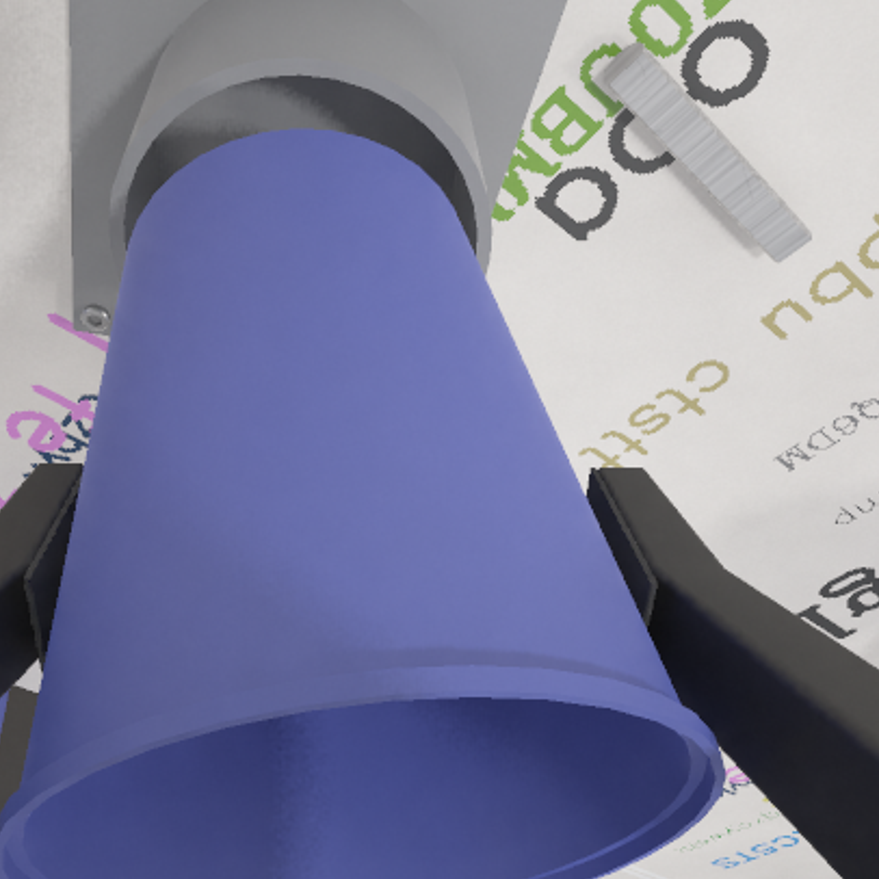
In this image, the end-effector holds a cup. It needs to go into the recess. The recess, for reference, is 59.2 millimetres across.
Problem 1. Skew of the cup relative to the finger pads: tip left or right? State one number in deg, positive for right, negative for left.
-6
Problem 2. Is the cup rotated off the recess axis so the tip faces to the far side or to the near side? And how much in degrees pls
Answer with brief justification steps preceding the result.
Tip at (298, 286)
50 mm back along its center line: (328, 540)
If it were straight, that would be at (283, 517)
The difference has a component of 22.8 px to the far side
At about 5.33 px/mm, that's 22.8 / 5.33 = 4.3 mm
Its tail end leans asin(4.3 / 50) = 5° that way, so its tip points to the near side
So: Near side, 5°
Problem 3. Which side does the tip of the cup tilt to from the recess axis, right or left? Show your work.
Tip at (298, 286)
50 mm back along its center line: (328, 540)
If it were straight, that would be at (283, 517)
The difference has a component of 48.0 px right
At about 8.06 px/mm, that's 48.0 / 8.06 = 6.0 mm
Its tail end leans asin(6.0 / 50) = 7° that way, so its tip points left
So: Left
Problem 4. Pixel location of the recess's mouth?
(301, 253)
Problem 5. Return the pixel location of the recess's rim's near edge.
(313, 76)
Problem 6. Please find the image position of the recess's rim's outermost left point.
(124, 239)
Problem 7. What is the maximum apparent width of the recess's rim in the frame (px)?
354 px
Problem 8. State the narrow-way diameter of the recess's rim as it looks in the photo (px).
310 px
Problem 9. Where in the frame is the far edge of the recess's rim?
(292, 388)
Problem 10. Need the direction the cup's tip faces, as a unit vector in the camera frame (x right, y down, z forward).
[-0.11, -0.78, 0.62]
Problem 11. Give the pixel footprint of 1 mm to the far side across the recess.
5.2
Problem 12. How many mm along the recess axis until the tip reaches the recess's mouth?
10.4 mm
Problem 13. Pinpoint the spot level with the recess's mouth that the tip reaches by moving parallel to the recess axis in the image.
(301, 251)
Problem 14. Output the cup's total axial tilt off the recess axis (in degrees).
8°
